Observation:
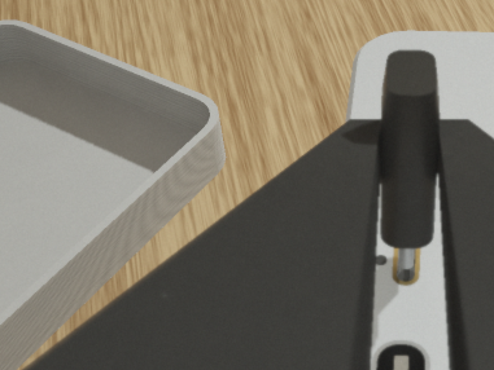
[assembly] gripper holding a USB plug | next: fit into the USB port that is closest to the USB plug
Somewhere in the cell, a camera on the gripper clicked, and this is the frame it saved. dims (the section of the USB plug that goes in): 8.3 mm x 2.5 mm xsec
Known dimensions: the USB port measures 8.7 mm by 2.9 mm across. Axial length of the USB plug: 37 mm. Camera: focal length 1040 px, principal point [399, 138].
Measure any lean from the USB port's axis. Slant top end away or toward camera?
toward
